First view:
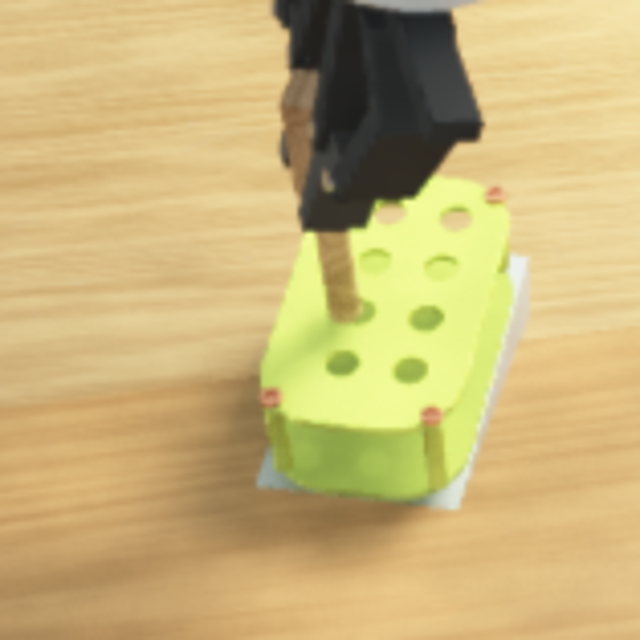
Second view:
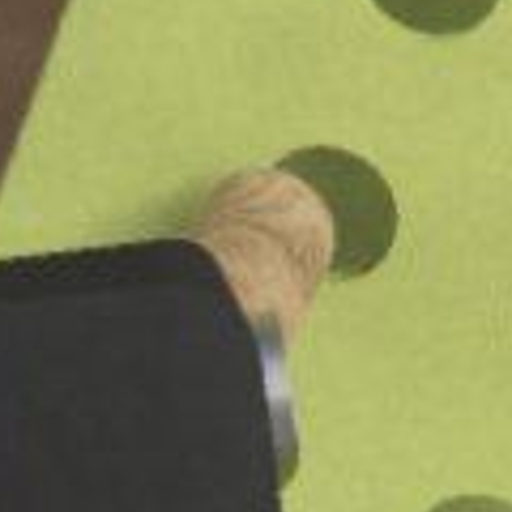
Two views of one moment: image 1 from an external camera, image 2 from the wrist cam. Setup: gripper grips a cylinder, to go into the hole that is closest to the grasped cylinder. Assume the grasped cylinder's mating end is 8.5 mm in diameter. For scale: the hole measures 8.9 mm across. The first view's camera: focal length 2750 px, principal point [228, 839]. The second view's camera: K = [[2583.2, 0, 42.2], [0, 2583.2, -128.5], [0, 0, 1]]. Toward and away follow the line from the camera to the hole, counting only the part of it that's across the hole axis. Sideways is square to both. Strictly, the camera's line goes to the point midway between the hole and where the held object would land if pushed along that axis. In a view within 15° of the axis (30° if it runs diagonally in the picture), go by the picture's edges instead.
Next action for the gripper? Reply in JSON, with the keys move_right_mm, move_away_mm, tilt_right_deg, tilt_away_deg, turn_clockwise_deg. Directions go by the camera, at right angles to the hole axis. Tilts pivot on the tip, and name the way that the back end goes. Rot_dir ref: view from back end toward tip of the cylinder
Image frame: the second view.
{"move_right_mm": 2.6, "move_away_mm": -2.1, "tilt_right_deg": -1, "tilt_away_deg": -4, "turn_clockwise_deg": 0}
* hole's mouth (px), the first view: [358, 311]
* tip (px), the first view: [344, 310]
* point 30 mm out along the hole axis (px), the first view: [346, 223]
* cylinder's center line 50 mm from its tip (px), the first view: [321, 170]
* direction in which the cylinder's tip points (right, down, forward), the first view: [0.14, 0.48, 0.87]
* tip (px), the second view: [266, 232]
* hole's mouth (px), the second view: [326, 214]
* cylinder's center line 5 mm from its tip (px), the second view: [247, 267]
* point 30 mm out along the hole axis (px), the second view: [215, 422]
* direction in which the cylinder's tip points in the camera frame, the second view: [0.30, -0.29, 0.91]
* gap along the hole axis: 1.9 mm
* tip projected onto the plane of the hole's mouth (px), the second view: [272, 221]
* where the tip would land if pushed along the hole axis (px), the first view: [345, 316]
